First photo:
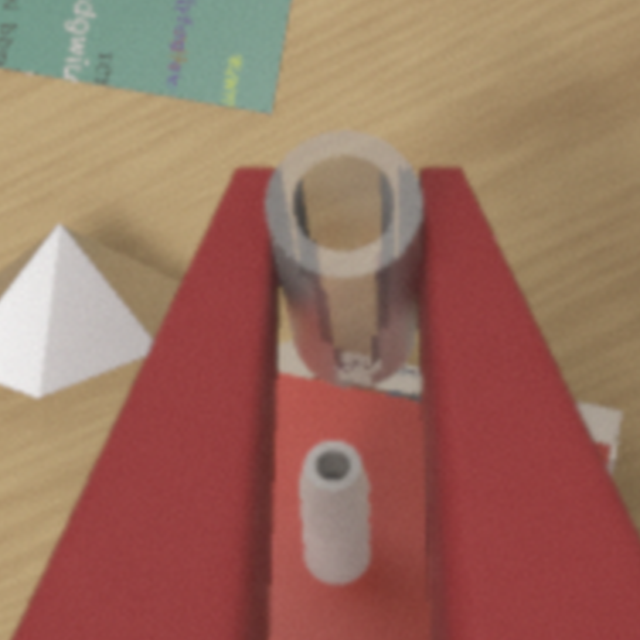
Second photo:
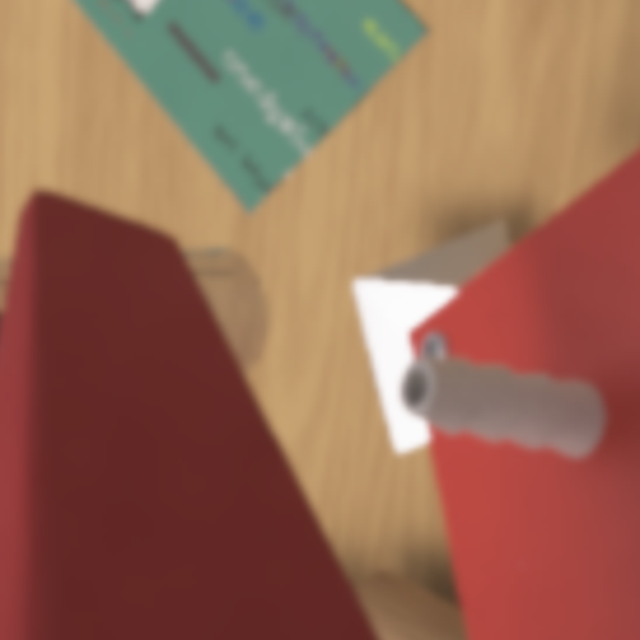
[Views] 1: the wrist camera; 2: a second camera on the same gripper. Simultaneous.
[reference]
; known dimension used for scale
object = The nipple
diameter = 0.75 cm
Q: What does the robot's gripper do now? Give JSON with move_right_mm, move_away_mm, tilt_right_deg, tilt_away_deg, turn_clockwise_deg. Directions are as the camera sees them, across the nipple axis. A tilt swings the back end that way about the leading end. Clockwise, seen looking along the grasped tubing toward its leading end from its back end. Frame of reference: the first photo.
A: {"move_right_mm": -2.6, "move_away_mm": -2.1, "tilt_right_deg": 1, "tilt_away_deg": 18, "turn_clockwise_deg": 0}
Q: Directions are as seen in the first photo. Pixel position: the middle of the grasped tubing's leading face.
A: [354, 328]
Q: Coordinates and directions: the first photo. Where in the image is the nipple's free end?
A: [332, 465]
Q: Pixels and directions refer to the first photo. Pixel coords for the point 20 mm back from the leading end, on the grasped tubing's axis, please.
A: [348, 259]
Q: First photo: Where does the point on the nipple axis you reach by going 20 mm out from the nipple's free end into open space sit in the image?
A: [327, 359]
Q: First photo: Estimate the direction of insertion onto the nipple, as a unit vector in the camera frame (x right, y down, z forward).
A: [0.04, 0.61, 0.79]
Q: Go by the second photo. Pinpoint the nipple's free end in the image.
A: [415, 387]
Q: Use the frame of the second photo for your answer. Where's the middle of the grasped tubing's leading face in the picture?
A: [226, 312]
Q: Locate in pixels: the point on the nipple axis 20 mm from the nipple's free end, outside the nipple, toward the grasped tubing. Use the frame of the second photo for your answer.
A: [237, 352]
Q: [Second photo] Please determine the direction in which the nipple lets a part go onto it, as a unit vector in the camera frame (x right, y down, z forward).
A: [0.91, 0.24, 0.35]
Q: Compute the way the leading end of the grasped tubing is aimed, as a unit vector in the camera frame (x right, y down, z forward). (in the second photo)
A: [0.82, 0.04, 0.56]
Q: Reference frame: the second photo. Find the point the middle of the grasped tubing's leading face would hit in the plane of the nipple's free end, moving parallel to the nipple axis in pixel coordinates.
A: [421, 352]
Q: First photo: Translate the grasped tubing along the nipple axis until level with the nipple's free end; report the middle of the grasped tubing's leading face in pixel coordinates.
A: [357, 447]
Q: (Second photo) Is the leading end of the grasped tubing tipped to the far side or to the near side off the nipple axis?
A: Far side
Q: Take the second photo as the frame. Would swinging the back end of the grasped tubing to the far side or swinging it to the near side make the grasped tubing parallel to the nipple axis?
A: Far side
